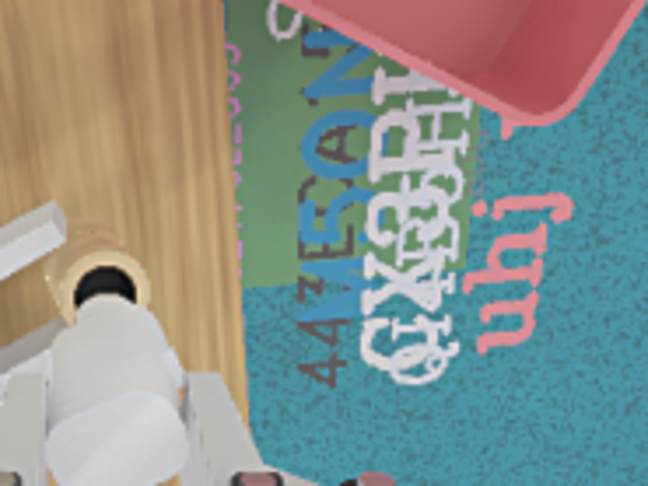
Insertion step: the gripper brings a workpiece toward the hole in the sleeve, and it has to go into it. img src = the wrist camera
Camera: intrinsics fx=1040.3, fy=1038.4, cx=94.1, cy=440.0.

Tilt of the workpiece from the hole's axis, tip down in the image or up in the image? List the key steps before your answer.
Tip at [106, 320]
50 mm back along its center line: [115, 424]
If it were straight, that would be at [160, 408]
The difference has a component of 14.4 px down in the image
At about 5.62 px/mm, that's 14.4 / 5.62 = 2.6 mm
Its back end leans asin(2.6 / 50) = 3° that way, so its tip points up in the image
Final answer: Up
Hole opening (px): [105, 296]
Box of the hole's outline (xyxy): [73, 265, 137, 327]
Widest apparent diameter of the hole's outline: 65 px
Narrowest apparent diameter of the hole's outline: 61 px
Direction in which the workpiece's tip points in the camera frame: [-0.02, -0.45, 0.90]
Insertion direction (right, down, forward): [-0.17, -0.39, 0.90]
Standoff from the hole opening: 15.9 mm
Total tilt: 9°
